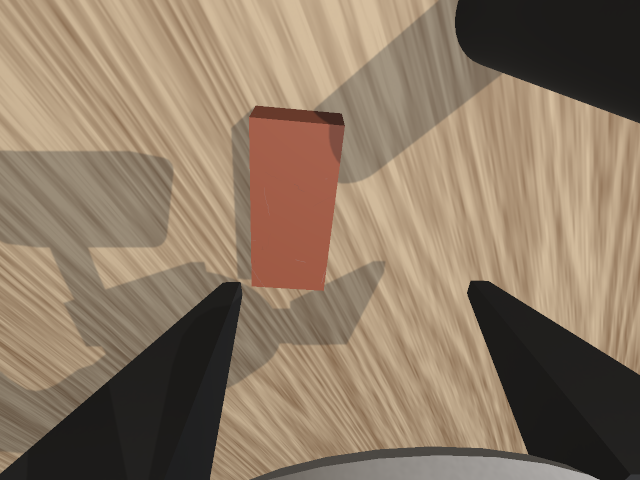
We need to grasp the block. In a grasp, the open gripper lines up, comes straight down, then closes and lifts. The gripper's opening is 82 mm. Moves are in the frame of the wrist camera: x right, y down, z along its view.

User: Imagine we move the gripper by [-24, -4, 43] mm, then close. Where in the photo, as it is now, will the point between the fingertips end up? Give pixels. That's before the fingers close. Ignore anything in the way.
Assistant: [297, 268]

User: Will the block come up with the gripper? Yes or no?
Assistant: Yes
